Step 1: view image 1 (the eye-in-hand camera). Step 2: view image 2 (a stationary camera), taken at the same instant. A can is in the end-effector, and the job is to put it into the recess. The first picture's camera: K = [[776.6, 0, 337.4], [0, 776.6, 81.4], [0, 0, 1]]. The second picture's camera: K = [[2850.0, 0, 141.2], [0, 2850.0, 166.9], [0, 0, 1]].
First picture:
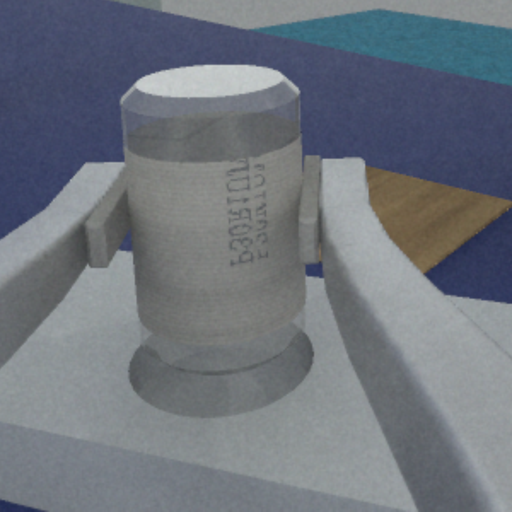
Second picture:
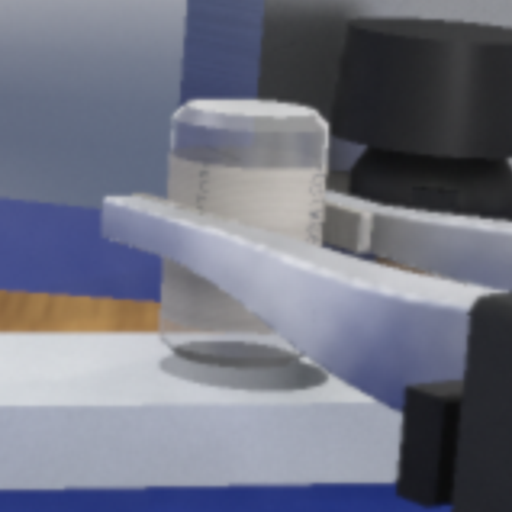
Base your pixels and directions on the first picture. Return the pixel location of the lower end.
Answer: (225, 335)

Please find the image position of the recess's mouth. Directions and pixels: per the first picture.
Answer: (222, 357)

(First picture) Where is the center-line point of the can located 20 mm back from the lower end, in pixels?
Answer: (217, 202)

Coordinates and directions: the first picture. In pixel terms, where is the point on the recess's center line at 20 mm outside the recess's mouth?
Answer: (215, 223)

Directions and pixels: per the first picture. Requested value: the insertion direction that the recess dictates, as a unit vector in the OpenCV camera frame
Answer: [0.01, 0.97, 0.24]

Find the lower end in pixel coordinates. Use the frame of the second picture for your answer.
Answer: (235, 354)

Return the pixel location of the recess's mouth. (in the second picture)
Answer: (243, 370)

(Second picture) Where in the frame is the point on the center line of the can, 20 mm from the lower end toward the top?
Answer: (244, 221)

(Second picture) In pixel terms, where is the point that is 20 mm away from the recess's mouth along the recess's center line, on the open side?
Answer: (254, 237)

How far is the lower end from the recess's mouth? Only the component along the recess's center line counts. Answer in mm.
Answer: 1.9 mm

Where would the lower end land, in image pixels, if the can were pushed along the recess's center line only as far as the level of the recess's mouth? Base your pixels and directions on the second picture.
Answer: (234, 366)

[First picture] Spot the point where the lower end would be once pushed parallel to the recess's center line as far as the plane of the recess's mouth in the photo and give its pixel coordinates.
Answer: (225, 347)

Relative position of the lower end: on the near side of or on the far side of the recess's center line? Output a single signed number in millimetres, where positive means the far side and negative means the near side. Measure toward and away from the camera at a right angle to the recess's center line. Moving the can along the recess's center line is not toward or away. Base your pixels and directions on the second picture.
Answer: 1.9

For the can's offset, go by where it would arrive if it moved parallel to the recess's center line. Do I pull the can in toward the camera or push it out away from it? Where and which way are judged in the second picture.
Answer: Pull it in toward the camera, 1.9 mm.

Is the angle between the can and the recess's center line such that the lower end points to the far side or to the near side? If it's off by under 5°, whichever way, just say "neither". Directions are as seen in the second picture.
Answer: neither

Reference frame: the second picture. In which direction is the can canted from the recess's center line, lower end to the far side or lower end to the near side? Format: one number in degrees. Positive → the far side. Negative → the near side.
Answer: -0.6
